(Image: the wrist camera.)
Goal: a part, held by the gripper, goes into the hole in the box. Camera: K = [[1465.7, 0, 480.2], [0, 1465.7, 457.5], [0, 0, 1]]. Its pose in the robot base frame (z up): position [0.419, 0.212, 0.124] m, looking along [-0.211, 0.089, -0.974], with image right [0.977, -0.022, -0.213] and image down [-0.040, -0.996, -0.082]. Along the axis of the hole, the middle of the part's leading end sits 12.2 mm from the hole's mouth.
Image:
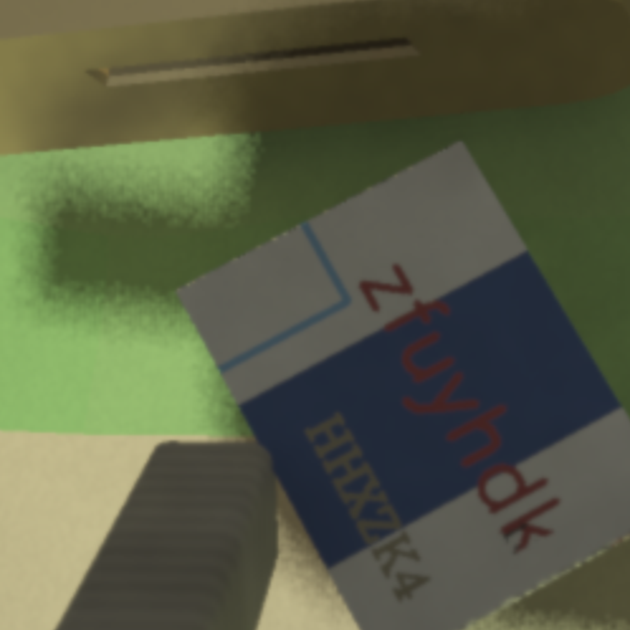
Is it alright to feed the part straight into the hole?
Not yet. Tilt the part's back end 27 deg to the left and 12 deg further from the camera, pivoting on its leading end. Roll it 14 deg anticlockwise, as seen from its back end. Shift the part 0.51 cm to the left and 0.09 cm further from the camera. Then slide it straight in.

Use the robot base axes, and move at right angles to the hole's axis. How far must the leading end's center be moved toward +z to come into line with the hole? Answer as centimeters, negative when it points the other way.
0.09

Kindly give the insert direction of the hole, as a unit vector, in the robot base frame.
[0.00, 1.00, 0.00]

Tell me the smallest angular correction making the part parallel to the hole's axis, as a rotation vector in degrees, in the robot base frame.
[1, 0, -29]

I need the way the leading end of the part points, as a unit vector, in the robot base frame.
[-0.49, 0.87, -0.02]

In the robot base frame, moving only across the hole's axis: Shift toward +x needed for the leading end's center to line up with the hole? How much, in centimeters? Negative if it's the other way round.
-0.51
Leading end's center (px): (320, 218)
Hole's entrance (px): (250, 62)
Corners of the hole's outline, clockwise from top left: (93, 72), (402, 40), (412, 52), (109, 83)
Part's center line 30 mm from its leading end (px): (519, 565)
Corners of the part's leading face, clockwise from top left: (174, 289), (460, 139), (461, 150), (180, 298)
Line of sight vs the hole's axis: 70 deg
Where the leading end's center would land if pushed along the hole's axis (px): (318, 60)
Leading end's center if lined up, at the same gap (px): (252, 221)
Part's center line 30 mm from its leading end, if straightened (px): (325, 622)
